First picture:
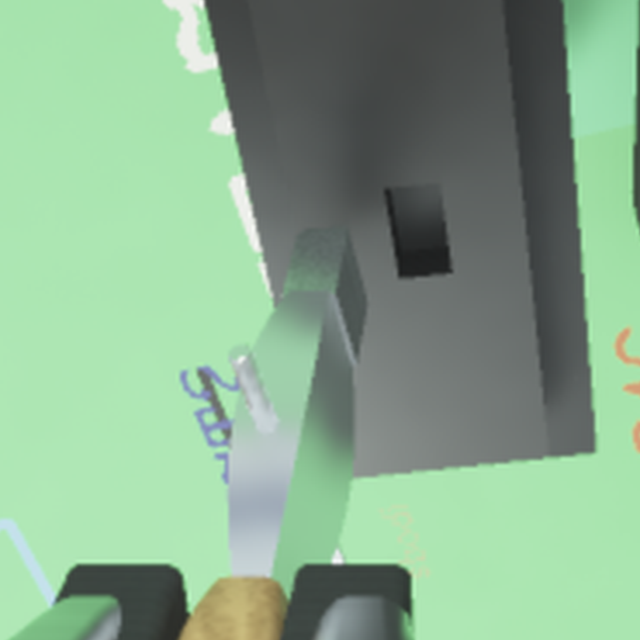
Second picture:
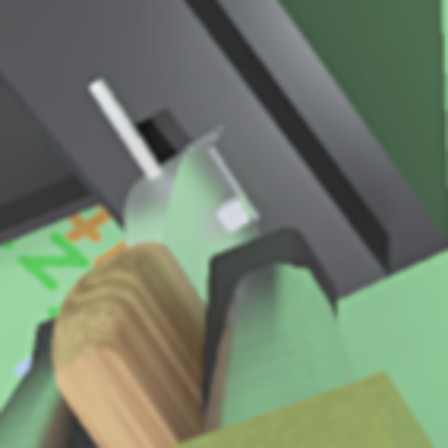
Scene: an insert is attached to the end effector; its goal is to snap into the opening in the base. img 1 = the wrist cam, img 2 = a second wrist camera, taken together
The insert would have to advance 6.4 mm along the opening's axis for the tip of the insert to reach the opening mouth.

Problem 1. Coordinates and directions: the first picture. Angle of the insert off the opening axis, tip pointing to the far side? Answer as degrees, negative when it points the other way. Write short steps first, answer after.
Tip at [335, 257]
30 mm back along its center line: [277, 539]
If it were straight, that would be at [304, 449]
The difference has a component of 104.0 px to the far side
At about 11.74 px/mm, that's 104.0 / 11.74 = 8.9 mm
Its rear end leans asin(8.9 / 30) = 17° that way, so its tip points to the near side
Answer: -17
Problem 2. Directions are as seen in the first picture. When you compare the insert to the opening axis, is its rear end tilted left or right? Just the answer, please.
Left
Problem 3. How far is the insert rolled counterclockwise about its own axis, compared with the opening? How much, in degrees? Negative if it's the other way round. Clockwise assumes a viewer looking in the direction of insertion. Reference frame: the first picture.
1
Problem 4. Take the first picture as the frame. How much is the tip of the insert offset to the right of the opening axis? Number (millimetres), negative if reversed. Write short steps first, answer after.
Tip at [335, 257], opening at [419, 232]
Gap along the axis ≈ 6.4 mm
Pushed straight in, it lands at [341, 225]
Its miss has a component of 78.2 px left
Scale that way ≈ 11.32 px/mm
Offset = 78.2 / 11.32 = 6.9 mm
Answer: -6.9
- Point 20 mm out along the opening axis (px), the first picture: [413, 339]
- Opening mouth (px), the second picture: [171, 148]
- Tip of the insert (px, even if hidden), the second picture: [228, 166]
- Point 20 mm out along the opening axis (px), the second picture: [147, 267]
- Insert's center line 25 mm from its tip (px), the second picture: [191, 251]
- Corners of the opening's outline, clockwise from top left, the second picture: [127, 128], [167, 107], [214, 169], [175, 188]
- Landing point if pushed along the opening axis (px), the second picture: [234, 130]
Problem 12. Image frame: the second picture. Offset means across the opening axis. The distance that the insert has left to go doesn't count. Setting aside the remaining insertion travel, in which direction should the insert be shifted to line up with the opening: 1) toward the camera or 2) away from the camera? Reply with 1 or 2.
2
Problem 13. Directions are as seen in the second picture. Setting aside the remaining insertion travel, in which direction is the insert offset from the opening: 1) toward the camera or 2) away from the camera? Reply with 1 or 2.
1
